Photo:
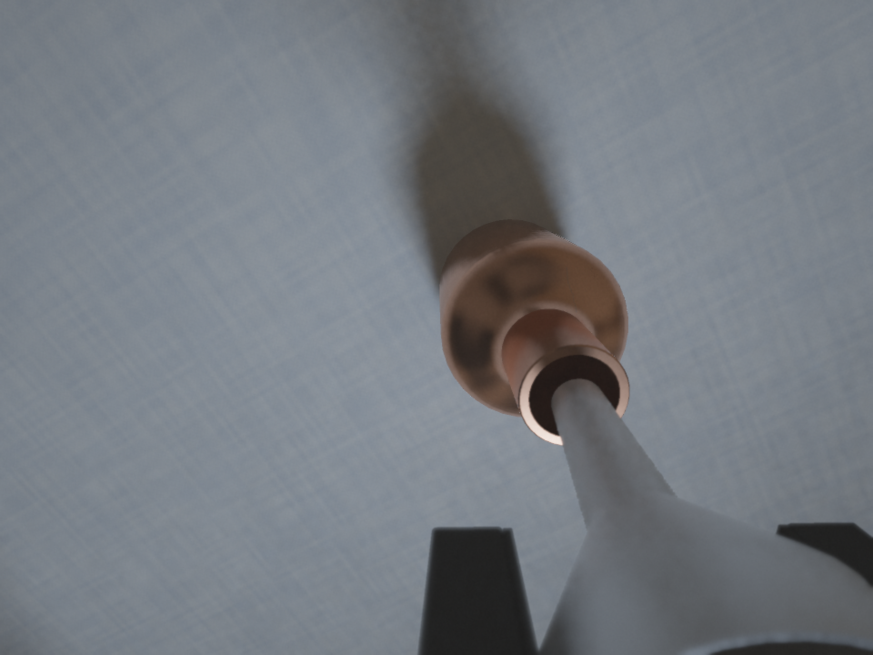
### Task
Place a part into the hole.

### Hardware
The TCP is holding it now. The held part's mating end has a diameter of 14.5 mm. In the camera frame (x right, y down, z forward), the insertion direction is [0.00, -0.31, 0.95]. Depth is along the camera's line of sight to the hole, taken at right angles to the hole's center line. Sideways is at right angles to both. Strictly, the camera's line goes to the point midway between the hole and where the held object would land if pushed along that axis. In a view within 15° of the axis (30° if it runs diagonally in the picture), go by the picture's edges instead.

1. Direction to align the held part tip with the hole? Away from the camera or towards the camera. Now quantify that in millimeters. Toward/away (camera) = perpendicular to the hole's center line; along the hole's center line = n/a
0 mm

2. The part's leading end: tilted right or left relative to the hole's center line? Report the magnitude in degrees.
3 deg right

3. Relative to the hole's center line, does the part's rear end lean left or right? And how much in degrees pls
3 deg left

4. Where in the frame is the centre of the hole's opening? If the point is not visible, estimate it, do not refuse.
[574, 397]

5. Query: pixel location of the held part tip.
[577, 402]

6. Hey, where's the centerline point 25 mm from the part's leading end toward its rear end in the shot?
[608, 466]

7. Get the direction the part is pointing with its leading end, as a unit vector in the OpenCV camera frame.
[0.05, -0.31, 0.95]

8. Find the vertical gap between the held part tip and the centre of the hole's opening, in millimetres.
3

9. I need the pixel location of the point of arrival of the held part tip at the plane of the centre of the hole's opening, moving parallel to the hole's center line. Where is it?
[573, 396]
